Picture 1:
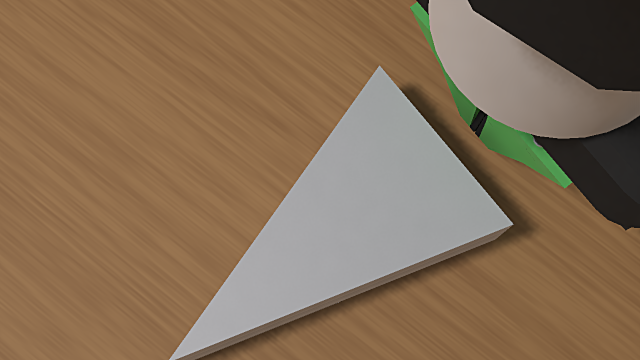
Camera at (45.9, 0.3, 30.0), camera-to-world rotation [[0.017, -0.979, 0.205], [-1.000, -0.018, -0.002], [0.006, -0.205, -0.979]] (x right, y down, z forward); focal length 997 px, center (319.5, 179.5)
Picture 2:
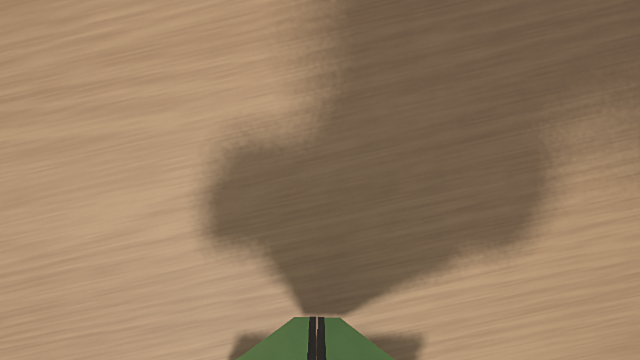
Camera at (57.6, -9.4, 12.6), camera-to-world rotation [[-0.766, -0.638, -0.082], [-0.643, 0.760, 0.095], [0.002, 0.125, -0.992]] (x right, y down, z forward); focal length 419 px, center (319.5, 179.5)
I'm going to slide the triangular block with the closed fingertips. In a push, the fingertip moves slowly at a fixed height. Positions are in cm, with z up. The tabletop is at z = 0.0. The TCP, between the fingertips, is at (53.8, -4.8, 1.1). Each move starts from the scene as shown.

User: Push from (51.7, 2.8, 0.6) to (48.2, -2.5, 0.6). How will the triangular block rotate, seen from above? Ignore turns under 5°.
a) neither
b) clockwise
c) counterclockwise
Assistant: c

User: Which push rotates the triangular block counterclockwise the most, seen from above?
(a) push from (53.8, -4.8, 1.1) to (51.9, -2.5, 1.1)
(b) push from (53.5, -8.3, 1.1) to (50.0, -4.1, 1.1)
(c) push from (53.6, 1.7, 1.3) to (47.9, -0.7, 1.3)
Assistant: (c)

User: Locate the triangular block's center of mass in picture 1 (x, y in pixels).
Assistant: (353, 222)

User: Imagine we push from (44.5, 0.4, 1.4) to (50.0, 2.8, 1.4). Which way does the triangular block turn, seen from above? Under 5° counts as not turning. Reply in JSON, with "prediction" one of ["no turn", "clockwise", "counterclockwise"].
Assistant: {"prediction": "clockwise"}

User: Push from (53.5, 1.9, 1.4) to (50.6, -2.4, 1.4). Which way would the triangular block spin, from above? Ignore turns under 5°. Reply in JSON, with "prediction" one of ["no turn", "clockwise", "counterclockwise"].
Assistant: {"prediction": "clockwise"}

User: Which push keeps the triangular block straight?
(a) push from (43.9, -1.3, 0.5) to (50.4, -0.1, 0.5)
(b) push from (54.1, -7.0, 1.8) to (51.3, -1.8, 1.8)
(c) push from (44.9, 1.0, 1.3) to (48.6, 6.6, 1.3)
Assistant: (b)

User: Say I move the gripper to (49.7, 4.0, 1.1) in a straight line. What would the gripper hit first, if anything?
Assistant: The triangular block

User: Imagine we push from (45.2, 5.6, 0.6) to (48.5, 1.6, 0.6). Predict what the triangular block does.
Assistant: It slides along with almost no turn.

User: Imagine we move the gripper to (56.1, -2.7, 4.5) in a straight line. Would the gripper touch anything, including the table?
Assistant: No

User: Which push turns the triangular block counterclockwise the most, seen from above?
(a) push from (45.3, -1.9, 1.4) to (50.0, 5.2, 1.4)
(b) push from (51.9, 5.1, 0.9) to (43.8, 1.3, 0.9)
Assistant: (b)

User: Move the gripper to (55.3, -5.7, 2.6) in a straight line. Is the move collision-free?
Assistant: Yes
